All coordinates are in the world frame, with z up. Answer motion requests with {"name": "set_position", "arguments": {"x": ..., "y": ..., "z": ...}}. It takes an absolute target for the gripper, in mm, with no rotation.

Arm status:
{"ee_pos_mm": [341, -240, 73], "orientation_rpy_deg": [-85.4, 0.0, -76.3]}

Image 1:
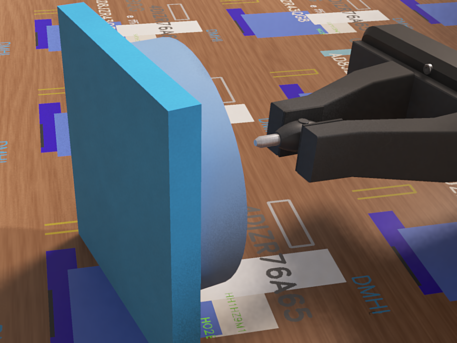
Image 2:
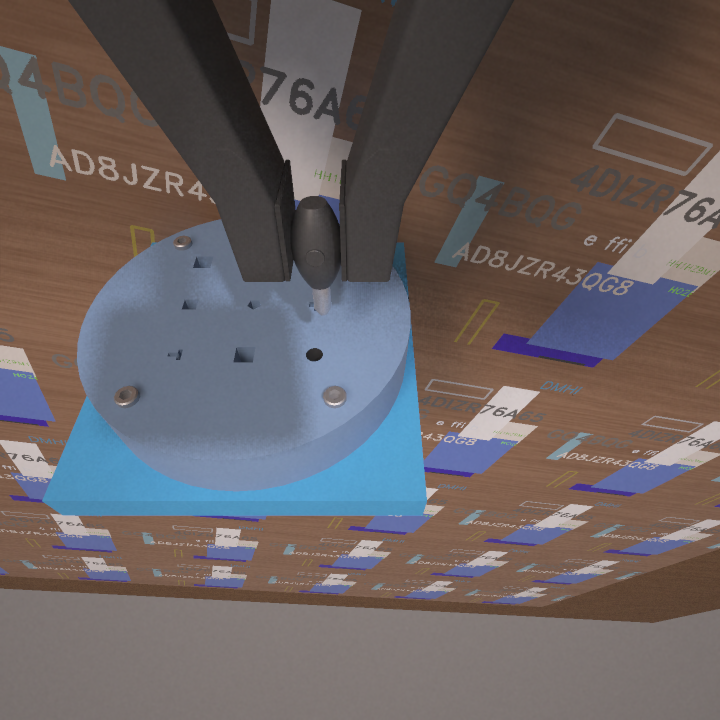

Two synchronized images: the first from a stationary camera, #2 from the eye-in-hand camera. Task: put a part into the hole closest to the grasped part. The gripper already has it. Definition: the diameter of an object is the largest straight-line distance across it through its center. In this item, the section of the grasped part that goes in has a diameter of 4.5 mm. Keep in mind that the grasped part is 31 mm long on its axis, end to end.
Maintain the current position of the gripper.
{"name": "set_position", "arguments": {"x": 341, "y": -240, "z": 73}}
